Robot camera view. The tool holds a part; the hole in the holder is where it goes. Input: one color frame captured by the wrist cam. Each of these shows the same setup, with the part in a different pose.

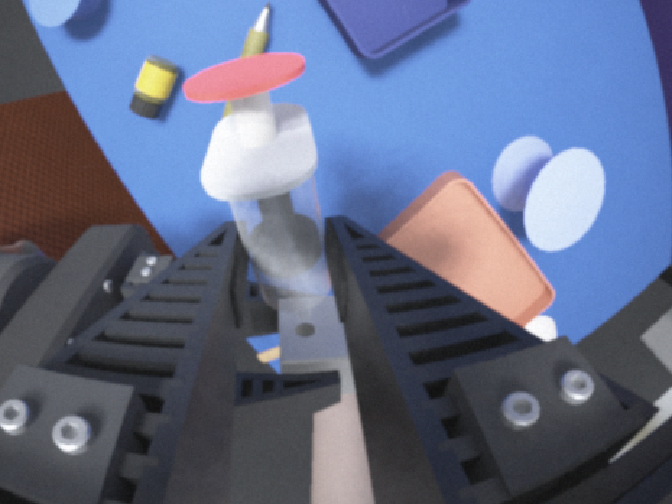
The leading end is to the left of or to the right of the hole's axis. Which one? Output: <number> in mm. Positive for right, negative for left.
0.0

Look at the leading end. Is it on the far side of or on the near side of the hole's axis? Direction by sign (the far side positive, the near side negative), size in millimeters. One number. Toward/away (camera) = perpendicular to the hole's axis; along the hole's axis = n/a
-0.2
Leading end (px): (304, 316)
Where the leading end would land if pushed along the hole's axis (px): (305, 330)

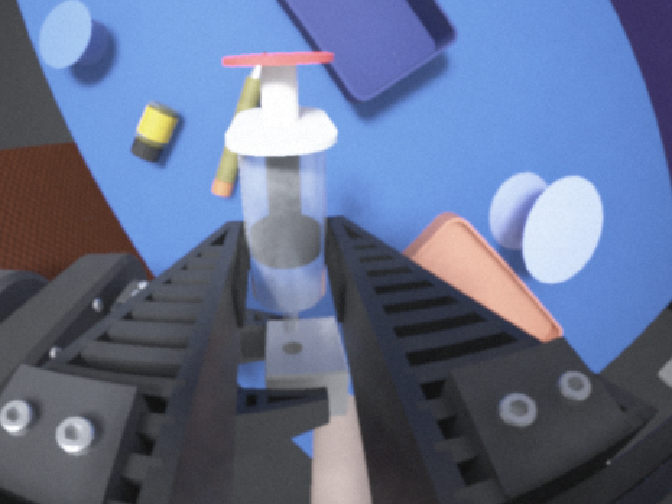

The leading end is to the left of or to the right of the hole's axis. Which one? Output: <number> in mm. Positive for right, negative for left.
-0.1

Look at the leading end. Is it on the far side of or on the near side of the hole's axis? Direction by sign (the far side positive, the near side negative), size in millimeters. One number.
-1.6
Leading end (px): (290, 329)
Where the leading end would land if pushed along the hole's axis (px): (292, 351)

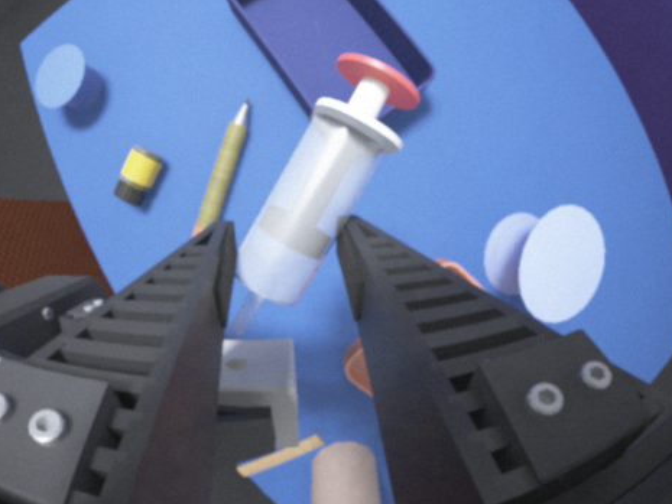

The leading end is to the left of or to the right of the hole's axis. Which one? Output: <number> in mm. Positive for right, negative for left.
0.6

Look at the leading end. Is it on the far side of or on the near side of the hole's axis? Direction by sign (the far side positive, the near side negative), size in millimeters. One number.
1.5
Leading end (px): (235, 331)
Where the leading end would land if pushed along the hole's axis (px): (238, 361)

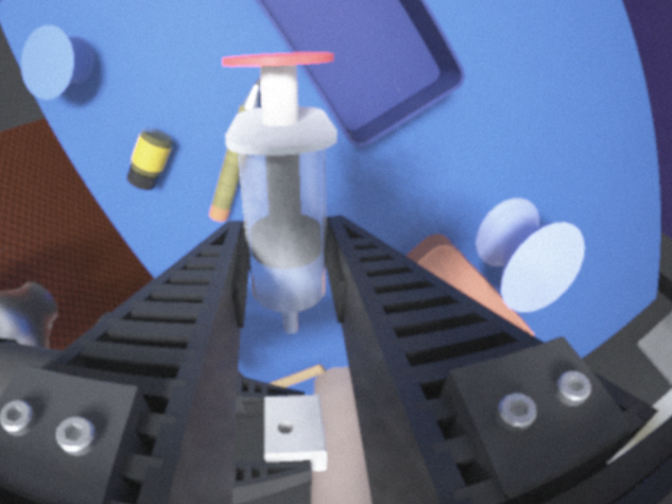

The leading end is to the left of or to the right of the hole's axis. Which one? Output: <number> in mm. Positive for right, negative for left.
4.7
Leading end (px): (290, 329)
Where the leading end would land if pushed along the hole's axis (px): (296, 427)

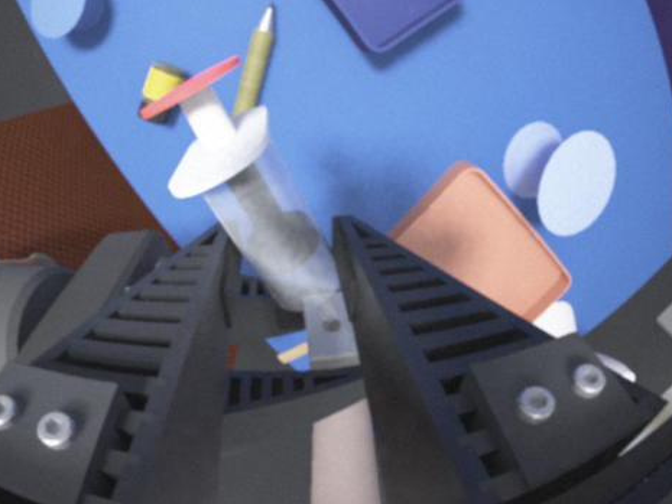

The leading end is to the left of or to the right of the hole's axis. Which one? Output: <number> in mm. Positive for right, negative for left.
-0.1

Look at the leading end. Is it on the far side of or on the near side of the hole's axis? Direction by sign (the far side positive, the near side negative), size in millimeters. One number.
-3.7
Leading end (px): (330, 317)
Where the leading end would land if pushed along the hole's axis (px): (331, 333)

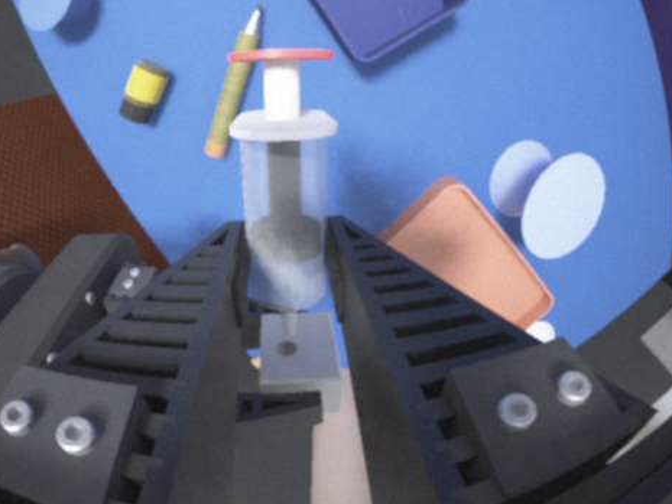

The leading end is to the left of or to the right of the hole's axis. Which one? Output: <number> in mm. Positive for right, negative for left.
1.1

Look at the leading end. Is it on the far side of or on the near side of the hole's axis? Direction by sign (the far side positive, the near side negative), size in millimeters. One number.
-2.0
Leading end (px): (289, 333)
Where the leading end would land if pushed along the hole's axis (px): (290, 352)

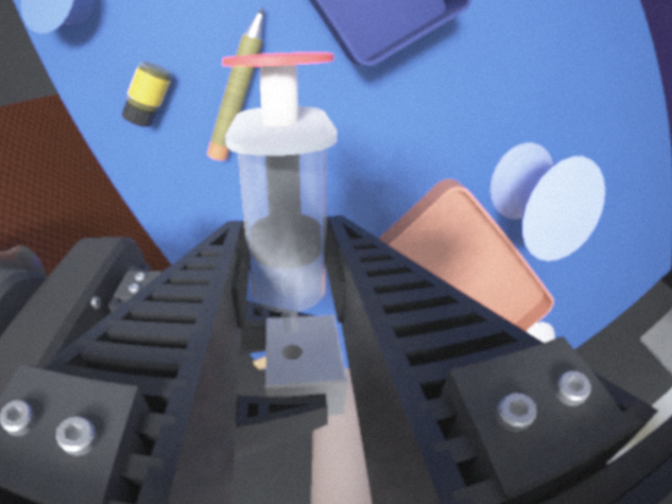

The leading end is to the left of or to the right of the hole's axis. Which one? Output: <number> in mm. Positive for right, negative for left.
0.0

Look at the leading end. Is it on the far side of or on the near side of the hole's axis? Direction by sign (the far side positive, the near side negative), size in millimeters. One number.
0.0
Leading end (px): (290, 329)
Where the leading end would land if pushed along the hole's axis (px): (292, 352)
